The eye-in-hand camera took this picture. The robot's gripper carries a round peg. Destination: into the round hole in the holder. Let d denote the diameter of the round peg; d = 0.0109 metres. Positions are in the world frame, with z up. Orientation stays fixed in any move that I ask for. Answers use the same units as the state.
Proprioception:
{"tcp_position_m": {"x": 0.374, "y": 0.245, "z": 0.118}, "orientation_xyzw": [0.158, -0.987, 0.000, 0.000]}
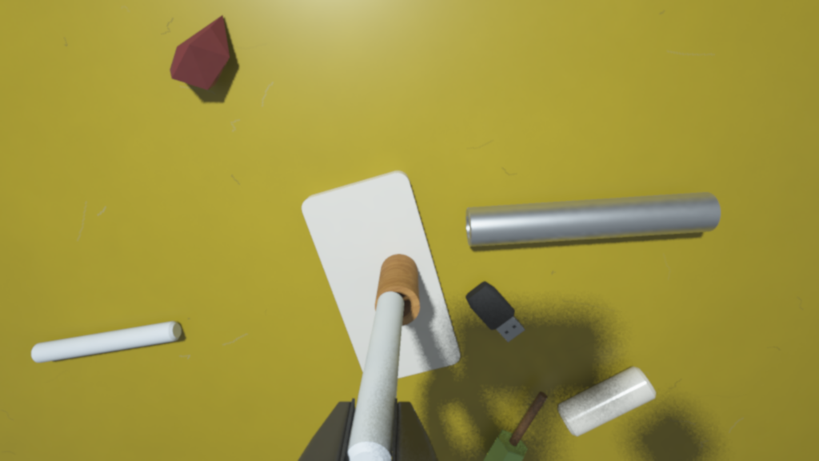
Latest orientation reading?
[0.158, -0.987, 0.000, 0.000]
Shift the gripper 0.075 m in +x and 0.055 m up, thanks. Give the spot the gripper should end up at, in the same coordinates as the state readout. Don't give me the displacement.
{"x": 0.449, "y": 0.245, "z": 0.173}
